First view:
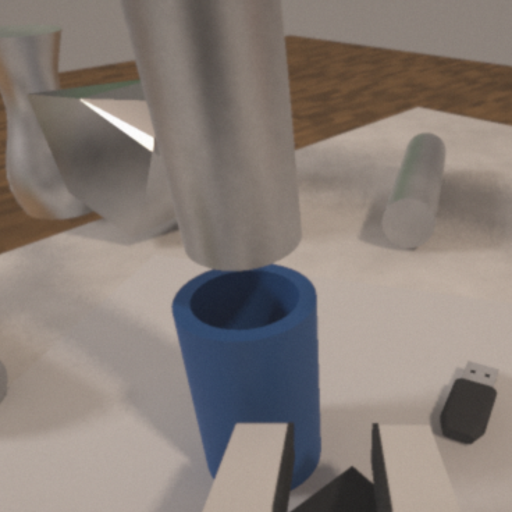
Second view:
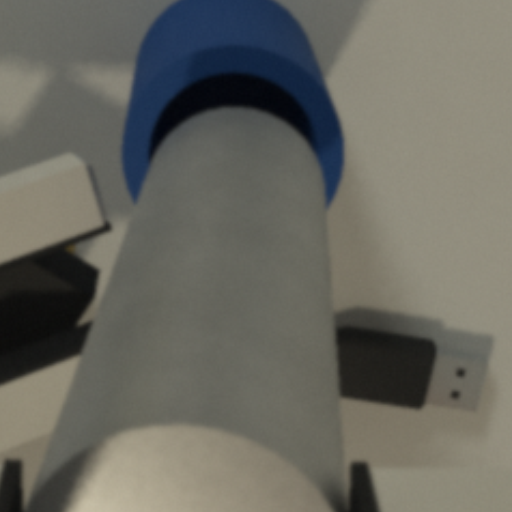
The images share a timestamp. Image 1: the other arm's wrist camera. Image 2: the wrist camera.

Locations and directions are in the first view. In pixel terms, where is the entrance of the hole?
(245, 297)
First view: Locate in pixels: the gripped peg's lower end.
(243, 238)
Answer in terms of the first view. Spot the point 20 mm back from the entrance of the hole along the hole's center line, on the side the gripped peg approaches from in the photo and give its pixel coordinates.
(236, 227)
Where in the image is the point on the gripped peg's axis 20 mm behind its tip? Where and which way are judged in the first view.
(229, 157)
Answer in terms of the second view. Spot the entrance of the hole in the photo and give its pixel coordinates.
(233, 155)
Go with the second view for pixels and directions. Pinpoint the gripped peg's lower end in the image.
(234, 195)
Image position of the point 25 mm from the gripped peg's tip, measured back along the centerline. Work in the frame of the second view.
(228, 243)
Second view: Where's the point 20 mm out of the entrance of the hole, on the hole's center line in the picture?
(236, 189)
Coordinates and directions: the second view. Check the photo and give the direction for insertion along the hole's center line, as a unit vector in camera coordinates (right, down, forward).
[-0.01, -0.30, 0.95]
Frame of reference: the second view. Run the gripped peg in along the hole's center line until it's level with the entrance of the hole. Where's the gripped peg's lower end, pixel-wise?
(232, 164)
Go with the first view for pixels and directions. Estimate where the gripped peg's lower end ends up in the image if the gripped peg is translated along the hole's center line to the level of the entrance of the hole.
(250, 298)
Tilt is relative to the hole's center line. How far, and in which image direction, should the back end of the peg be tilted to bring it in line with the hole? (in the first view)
3° to the right
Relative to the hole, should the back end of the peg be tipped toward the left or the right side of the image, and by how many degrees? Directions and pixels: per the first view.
Toward the right side, 3 degrees
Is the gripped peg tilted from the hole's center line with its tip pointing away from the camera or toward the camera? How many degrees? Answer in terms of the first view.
3 deg away
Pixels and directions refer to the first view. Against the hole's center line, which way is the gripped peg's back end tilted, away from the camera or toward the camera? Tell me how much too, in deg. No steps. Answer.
3 deg toward
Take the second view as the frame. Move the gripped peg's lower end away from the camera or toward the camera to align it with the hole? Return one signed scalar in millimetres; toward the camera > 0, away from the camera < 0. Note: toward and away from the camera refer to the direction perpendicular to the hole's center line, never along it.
1.6
